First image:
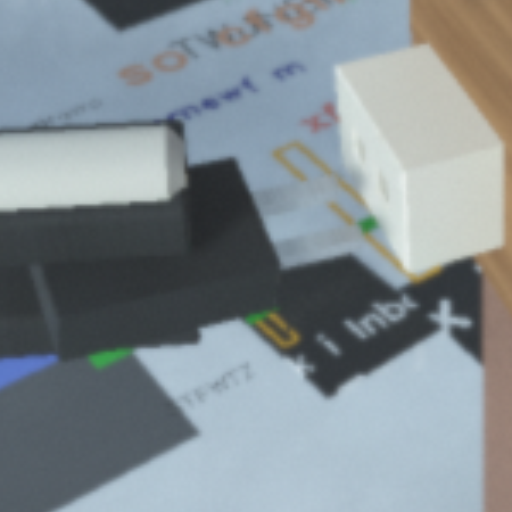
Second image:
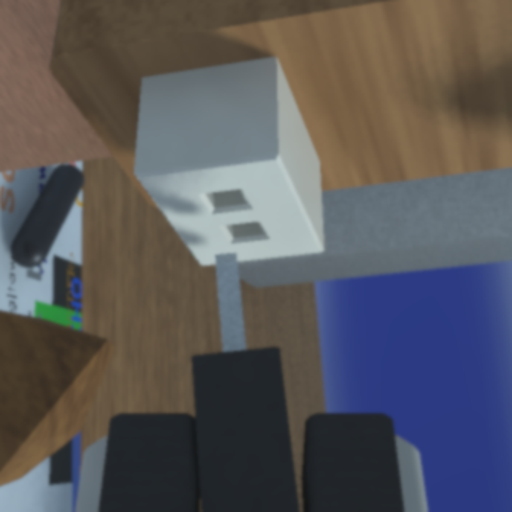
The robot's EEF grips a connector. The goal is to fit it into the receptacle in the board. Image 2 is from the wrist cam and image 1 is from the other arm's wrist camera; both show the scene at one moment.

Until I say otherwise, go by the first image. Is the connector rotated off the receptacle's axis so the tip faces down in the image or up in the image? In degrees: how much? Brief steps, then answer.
Tip at (348, 211)
30 mm back along its center line: (106, 265)
If it were straight, that would be at (107, 278)
The difference has a component of 12.2 px up in the image
At about 8.6 px/mm, that's 12.2 / 8.6 = 1.4 mm
Its back end leans asin(1.4 / 30) = 3° that way, so its tip points down in the image
Final answer: 3 degrees down

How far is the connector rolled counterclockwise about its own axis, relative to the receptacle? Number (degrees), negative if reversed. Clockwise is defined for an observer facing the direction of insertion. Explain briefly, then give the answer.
Across its tip, its midline runs from (333, 180) to (363, 244)
Matched to the receptacle, that would run from (332, 187) to (364, 236)
So it's rolled about 15° clockwise
Final answer: -15

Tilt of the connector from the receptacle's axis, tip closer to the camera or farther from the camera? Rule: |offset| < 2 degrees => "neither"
farther

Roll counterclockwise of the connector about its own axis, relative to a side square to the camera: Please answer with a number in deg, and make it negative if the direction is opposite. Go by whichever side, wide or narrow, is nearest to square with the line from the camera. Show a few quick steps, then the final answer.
Across its tip, its midline runs from (333, 180) to (363, 244)
Square to the camera, that would run from (339, 170) to (357, 252)
So it's rolled about 35° counterclockwise
Final answer: 35

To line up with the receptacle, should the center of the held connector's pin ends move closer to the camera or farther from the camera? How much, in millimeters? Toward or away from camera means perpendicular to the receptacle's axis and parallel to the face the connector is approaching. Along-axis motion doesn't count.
1.9 mm farther

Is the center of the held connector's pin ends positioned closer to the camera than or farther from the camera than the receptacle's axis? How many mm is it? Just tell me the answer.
1.9 mm closer
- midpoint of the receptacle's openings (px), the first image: (369, 168)
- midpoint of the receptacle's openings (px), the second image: (235, 217)
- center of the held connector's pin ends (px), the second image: (226, 272)
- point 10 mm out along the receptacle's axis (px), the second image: (234, 301)
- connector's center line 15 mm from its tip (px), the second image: (239, 404)
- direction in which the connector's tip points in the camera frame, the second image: [-0.10, -0.81, 0.58]
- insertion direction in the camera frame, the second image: [0.00, -0.80, 0.60]
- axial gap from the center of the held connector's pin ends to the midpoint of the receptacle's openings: 4.5 mm
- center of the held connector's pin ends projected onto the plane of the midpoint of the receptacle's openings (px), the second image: (227, 236)
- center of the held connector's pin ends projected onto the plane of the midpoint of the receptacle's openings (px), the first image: (383, 202)

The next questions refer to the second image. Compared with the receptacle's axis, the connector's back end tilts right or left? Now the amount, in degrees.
6 degrees right

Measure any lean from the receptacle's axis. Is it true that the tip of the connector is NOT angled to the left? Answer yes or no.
no
